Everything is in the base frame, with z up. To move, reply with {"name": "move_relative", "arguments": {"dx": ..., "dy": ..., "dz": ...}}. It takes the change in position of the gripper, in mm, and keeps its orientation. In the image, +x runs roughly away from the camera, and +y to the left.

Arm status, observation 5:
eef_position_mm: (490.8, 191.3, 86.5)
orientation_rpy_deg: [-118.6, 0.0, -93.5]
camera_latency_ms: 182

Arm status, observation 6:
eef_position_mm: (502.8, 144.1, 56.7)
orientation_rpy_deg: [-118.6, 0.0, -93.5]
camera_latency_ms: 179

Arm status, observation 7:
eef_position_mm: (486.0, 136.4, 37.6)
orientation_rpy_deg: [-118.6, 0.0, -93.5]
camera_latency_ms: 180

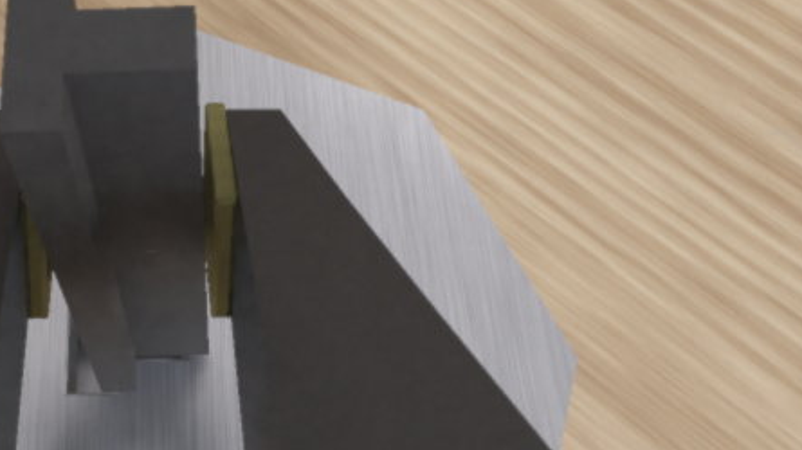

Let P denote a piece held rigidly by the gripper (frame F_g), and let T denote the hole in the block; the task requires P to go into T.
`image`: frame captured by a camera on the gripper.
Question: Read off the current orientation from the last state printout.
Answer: [-118.6, 0.0, -93.5]
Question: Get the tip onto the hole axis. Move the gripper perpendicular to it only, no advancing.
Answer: {"name": "move_relative", "arguments": {"dx": 1.4, "dy": 3.2, "dz": 0.0}}
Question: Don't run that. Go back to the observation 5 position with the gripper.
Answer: {"name": "move_relative", "arguments": {"dx": 4.8, "dy": 54.9, "dz": 48.9}}
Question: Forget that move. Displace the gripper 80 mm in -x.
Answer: {"name": "move_relative", "arguments": {"dx": -80.0, "dy": 0.0, "dz": 0.0}}
